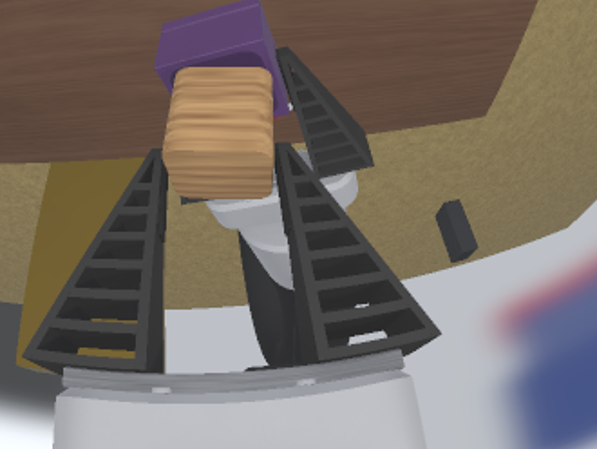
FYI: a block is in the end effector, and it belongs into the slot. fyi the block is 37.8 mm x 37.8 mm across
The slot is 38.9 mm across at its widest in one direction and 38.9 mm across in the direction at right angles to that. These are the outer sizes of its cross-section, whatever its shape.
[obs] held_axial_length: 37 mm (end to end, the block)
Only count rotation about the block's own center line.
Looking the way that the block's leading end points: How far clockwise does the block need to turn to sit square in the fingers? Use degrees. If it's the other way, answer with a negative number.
3
